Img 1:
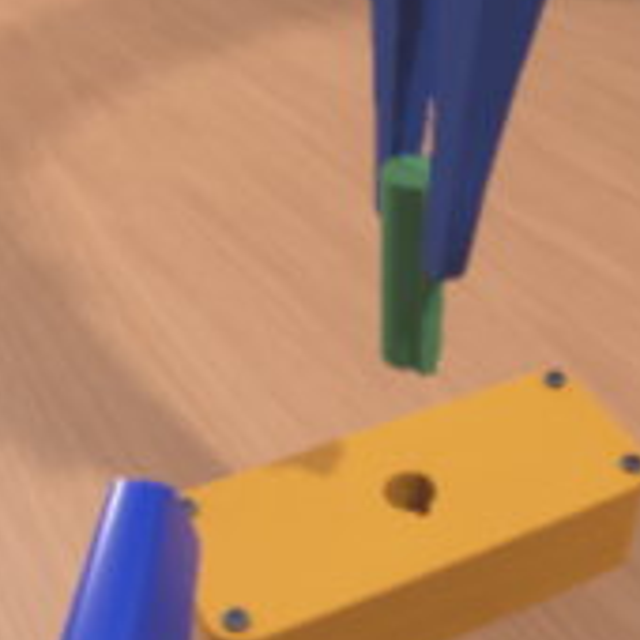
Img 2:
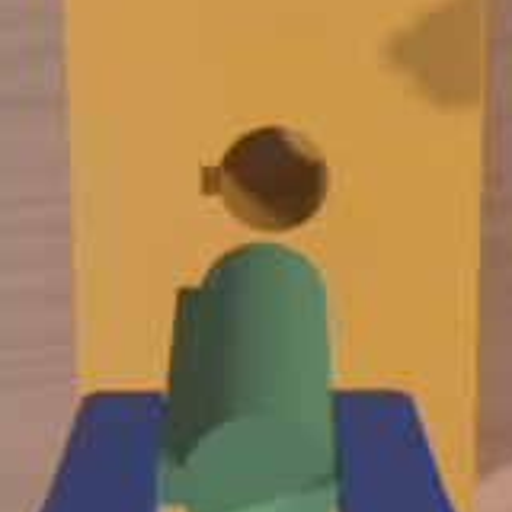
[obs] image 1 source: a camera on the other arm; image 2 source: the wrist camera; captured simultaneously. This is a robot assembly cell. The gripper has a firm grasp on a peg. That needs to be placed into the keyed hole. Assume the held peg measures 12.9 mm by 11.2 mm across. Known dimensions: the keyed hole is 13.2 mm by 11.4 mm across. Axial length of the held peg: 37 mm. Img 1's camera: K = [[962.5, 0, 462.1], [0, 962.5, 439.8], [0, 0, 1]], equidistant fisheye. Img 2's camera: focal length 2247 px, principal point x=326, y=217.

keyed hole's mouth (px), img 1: x=410, y=490
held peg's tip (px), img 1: x=410, y=352
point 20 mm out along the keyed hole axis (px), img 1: x=409, y=419
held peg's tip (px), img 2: x=262, y=301
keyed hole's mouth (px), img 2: x=273, y=180
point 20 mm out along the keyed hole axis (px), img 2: x=275, y=241
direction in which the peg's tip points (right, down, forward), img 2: [-0.02, -0.32, 0.95]
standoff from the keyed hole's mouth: 37.7 mm
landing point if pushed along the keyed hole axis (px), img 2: x=260, y=177
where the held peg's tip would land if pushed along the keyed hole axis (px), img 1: x=411, y=494
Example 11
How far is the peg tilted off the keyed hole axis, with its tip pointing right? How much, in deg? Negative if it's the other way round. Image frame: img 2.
1
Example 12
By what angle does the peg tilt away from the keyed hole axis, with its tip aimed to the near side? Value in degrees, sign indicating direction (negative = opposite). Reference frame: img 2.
1
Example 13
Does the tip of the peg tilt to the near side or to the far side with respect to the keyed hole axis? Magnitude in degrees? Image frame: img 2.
1° to the near side
